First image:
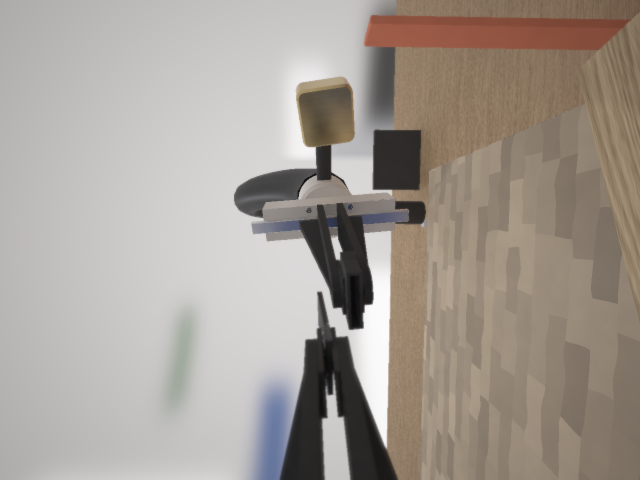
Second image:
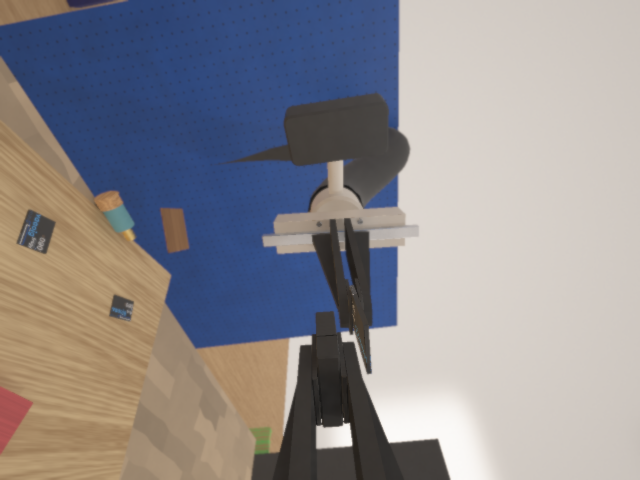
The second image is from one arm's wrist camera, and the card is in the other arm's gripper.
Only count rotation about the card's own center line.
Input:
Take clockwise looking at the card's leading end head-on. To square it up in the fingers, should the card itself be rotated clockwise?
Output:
Yes
